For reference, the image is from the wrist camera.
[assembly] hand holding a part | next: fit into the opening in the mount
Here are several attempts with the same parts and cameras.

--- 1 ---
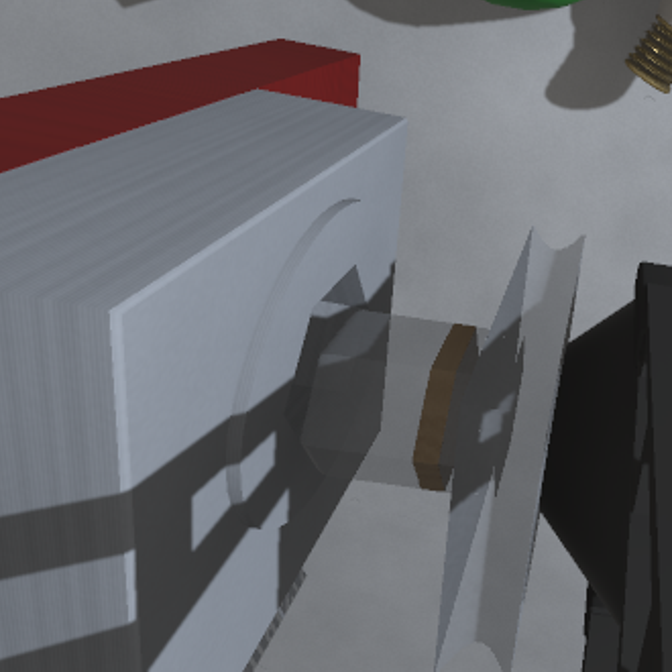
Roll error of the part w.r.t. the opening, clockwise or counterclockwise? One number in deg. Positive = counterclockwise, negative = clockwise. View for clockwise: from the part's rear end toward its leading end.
0
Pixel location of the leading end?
(336, 389)
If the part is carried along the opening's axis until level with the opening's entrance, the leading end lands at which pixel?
(323, 387)
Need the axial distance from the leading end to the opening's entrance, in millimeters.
2.1

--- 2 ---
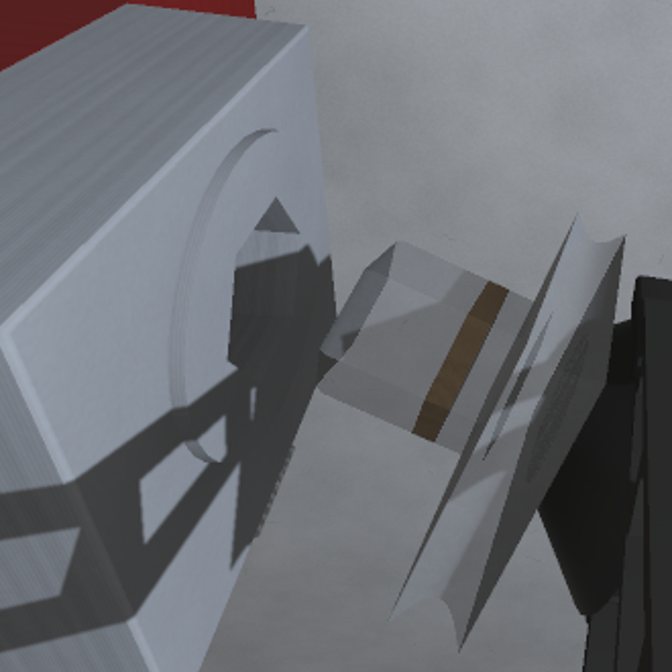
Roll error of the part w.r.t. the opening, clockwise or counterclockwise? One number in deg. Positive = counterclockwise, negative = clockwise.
-15
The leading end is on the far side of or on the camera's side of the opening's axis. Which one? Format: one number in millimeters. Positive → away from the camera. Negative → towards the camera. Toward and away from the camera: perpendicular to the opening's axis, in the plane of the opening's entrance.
-2.5
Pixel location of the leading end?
(357, 311)
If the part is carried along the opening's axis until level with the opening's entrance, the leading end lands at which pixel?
(259, 305)
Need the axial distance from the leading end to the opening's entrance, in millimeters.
14.3
